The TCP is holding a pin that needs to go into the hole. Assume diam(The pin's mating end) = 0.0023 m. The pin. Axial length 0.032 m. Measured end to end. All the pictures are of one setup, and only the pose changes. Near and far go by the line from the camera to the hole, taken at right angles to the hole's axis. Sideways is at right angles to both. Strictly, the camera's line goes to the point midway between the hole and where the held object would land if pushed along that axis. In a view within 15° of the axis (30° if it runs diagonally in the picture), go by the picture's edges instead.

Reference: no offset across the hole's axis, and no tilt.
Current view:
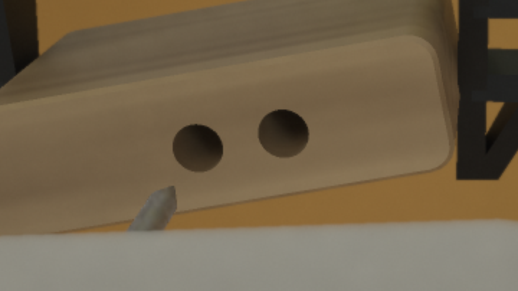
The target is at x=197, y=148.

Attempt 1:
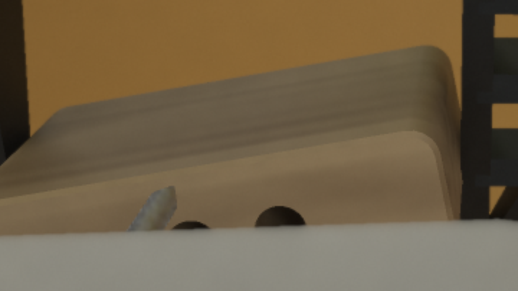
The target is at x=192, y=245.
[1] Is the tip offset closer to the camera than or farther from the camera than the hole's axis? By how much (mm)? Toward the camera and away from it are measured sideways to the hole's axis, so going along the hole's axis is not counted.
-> 5.4 mm closer
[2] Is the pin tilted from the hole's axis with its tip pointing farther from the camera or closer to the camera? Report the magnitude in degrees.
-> 0°
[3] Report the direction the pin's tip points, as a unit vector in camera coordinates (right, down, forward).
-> [0.01, -0.28, 0.96]

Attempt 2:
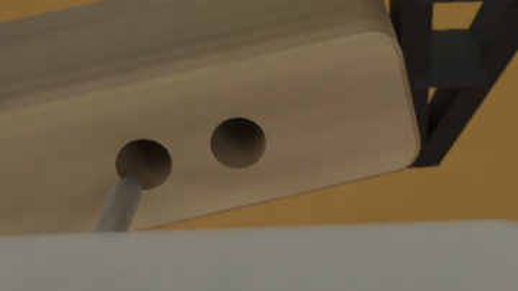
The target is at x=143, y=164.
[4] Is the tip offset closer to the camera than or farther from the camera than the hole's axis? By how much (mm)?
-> 0.9 mm farther
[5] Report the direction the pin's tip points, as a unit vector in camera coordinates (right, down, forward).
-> [-0.07, -0.33, 0.94]
